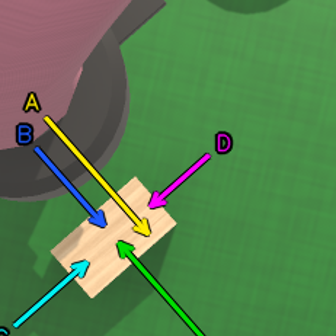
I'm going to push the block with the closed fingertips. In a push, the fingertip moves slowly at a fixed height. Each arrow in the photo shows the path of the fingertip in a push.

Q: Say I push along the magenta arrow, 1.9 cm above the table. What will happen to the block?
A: It slides along with almost no turn.
